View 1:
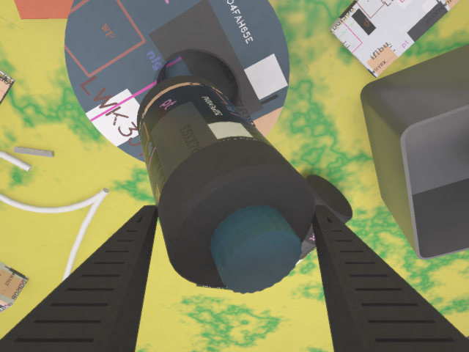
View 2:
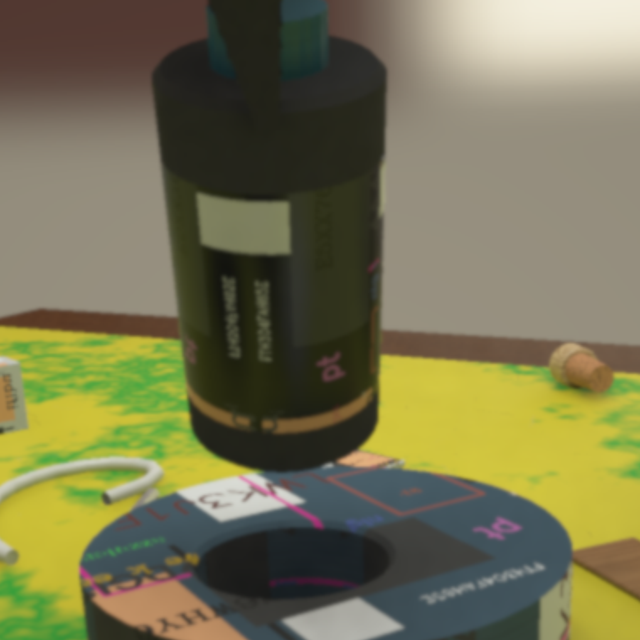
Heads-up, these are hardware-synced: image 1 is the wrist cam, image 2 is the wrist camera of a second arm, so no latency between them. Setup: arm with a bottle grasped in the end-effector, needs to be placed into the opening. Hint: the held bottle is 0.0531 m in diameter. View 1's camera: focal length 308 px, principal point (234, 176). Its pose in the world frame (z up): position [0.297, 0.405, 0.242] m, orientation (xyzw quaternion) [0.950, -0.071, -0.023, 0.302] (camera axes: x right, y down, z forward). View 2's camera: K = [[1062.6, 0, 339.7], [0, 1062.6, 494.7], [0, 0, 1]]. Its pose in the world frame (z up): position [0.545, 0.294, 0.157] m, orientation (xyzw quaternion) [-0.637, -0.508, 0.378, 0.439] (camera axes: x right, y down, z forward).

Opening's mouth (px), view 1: (197, 95)
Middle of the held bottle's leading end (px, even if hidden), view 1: (184, 120)
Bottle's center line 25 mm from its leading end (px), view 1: (194, 140)
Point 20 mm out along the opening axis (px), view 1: (194, 107)
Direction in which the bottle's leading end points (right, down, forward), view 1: [-0.34, -0.53, 0.77]
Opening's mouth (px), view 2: (292, 555)
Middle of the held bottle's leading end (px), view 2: (285, 419)
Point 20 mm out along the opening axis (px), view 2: (289, 491)
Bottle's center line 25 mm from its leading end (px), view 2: (281, 342)
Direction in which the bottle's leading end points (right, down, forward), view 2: [0.00, 0.77, 0.63]
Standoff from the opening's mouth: 40.2 mm
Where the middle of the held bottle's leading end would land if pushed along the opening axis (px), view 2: (292, 551)
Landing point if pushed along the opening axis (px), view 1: (192, 95)

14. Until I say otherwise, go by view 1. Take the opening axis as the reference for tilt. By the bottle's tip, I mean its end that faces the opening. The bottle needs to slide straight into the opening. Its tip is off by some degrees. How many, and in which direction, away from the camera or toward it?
8 degrees, away from the camera.

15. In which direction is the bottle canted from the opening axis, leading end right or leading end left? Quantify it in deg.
19 degrees left

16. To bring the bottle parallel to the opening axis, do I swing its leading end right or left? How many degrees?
19 degrees right

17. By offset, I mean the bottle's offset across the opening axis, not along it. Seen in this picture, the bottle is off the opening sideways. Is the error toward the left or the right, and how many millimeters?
Toward the left, 3.3 mm

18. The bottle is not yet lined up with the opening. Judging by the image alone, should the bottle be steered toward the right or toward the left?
Toward the right

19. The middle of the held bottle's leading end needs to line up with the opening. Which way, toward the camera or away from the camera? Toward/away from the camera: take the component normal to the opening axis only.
Toward

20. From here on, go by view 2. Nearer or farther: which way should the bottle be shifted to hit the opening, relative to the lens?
Nearer

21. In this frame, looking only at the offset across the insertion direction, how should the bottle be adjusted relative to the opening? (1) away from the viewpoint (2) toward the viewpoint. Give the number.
2

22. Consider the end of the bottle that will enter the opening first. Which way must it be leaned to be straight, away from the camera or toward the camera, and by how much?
Toward the camera, 20°

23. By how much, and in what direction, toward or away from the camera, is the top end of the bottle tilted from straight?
20° toward the camera
